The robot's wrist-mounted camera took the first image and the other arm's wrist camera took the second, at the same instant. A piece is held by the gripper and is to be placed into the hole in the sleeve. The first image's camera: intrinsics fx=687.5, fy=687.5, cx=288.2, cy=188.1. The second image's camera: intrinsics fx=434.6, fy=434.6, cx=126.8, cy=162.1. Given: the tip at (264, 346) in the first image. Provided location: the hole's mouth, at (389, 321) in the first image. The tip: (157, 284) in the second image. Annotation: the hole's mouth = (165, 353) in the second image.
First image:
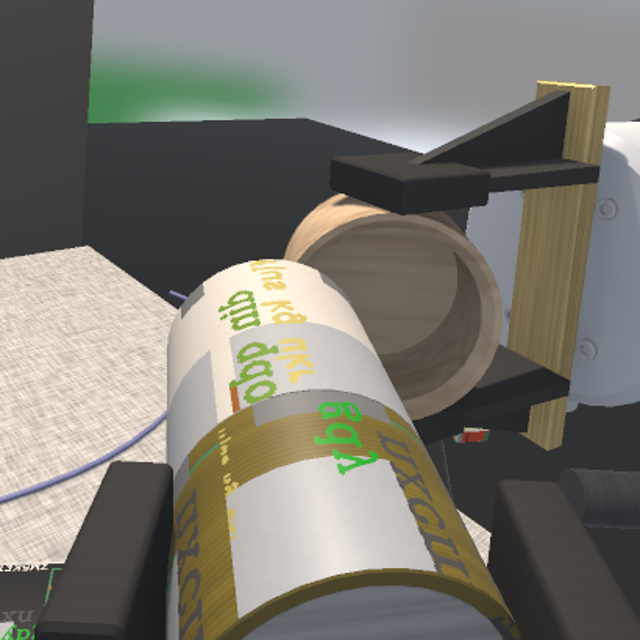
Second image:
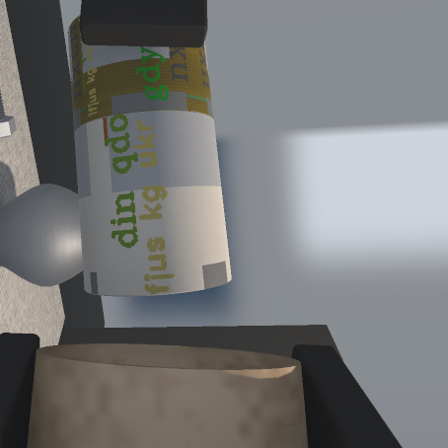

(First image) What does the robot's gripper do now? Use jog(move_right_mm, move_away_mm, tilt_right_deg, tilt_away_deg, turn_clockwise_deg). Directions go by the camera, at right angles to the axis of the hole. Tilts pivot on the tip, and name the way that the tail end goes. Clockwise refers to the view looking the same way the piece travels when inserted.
jog(22.8, 2.9, -10, -8, 0)

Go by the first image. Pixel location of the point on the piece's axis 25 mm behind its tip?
(288, 443)

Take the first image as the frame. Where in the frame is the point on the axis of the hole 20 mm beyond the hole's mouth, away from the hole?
(405, 371)

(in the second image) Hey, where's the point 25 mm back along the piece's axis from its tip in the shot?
(147, 175)

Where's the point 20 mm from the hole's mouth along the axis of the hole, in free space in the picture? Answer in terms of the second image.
(165, 233)

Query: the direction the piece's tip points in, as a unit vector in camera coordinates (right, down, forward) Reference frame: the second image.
[0.08, 0.99, -0.14]

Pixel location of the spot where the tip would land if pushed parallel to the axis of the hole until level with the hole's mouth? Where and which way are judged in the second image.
(156, 343)

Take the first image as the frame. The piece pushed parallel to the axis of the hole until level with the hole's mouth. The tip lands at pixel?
(268, 317)
